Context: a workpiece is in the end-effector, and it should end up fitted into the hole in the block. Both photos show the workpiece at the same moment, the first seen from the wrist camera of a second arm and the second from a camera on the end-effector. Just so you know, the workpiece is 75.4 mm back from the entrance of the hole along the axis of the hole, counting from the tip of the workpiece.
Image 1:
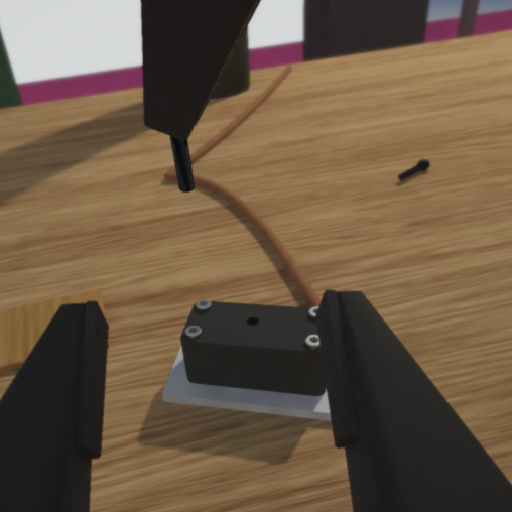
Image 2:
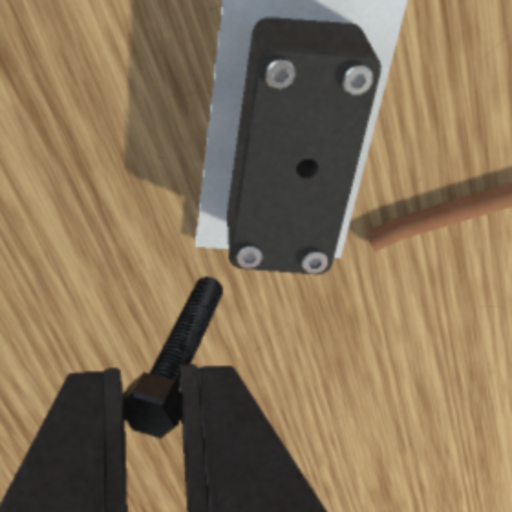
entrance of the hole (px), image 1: (252, 321)
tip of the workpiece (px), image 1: (186, 187)
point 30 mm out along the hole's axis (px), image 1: (249, 263)
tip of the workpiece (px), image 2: (209, 288)
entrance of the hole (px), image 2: (307, 168)
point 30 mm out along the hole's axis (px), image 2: (321, 228)
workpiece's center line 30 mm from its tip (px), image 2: (148, 414)
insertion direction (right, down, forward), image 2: [0.06, -0.63, 0.77]
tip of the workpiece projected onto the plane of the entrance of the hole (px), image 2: (207, 111)
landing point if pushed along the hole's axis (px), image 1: (209, 362)
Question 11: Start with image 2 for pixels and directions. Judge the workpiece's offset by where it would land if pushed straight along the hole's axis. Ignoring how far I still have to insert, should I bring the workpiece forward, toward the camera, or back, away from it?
I should bring it back.
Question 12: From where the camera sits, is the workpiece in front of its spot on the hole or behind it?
in front
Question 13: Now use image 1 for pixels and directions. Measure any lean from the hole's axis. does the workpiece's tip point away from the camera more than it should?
yes
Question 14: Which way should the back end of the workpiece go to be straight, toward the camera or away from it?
Away from the camera, by 17°.
